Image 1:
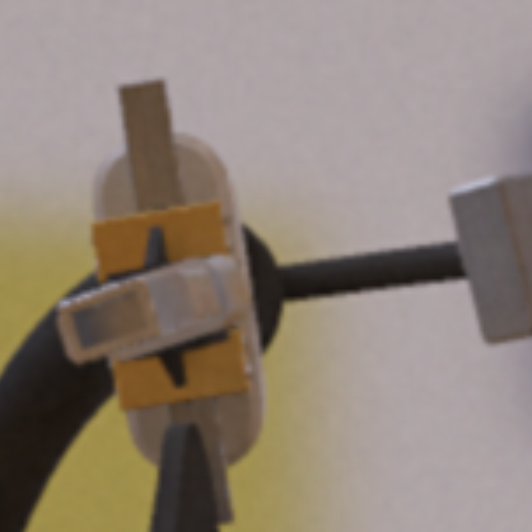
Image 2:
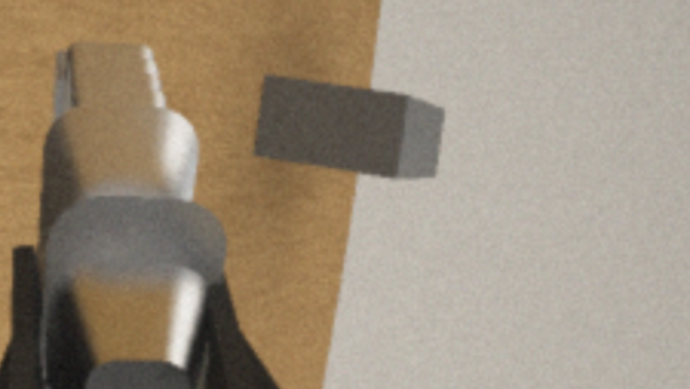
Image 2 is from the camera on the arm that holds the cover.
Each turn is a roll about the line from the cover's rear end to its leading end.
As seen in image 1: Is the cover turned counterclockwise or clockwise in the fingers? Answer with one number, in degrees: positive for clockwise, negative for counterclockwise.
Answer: -9

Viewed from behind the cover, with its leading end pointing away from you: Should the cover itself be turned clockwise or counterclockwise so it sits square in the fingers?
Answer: Counterclockwise

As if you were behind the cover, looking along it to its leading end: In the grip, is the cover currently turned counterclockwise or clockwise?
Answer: Clockwise
